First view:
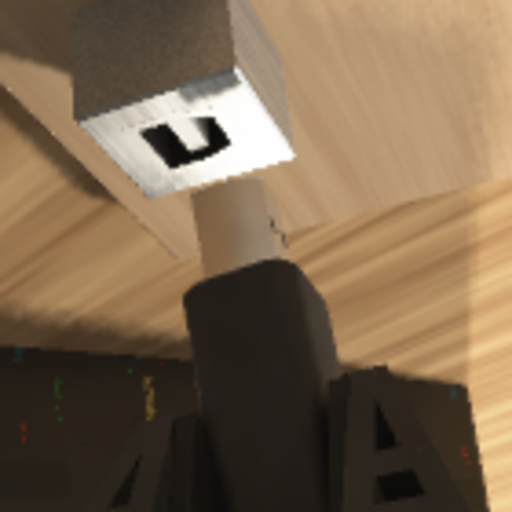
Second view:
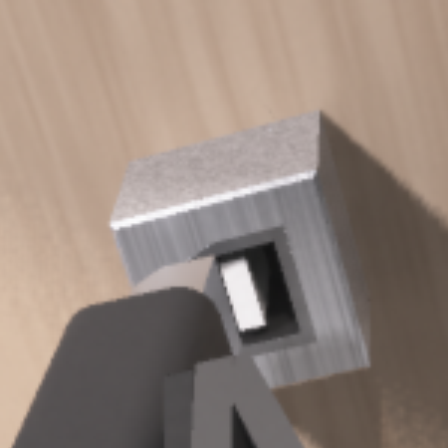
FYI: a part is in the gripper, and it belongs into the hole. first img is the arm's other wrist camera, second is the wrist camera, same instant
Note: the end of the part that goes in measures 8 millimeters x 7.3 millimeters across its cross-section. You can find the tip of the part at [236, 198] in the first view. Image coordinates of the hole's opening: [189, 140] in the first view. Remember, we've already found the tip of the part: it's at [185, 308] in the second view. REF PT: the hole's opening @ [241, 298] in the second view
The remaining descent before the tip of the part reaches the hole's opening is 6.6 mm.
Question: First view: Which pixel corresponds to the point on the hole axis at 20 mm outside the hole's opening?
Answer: [205, 308]

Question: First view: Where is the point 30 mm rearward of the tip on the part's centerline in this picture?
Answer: [288, 465]

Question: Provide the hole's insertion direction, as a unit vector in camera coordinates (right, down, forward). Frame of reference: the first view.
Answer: [-0.12, -0.95, 0.29]

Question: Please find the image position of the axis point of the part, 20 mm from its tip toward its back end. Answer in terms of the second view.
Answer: [143, 433]

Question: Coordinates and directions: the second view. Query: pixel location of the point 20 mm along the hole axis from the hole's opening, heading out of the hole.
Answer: [226, 413]

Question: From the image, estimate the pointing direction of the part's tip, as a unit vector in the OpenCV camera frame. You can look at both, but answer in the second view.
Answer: [0.18, -0.55, 0.82]

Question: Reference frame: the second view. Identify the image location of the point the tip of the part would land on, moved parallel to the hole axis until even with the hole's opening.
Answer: [192, 274]

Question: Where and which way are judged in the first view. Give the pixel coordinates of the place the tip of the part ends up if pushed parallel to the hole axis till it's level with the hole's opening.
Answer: [230, 145]

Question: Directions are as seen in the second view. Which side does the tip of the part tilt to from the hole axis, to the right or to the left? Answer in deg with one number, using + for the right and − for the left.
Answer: 3.4

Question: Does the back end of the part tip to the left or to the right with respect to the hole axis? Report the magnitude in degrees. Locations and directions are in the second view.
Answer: left, 3.4°

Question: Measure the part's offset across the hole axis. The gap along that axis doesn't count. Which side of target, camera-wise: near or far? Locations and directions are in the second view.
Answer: Near.

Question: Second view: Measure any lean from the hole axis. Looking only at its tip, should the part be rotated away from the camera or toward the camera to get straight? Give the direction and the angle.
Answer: Away from the camera, 1.6°

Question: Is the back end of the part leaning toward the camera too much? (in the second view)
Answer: No

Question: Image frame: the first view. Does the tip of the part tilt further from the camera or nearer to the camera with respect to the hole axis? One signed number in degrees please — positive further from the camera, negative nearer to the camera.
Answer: 1.2

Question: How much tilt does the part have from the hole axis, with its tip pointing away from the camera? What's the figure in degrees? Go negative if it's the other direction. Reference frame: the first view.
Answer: 1.2
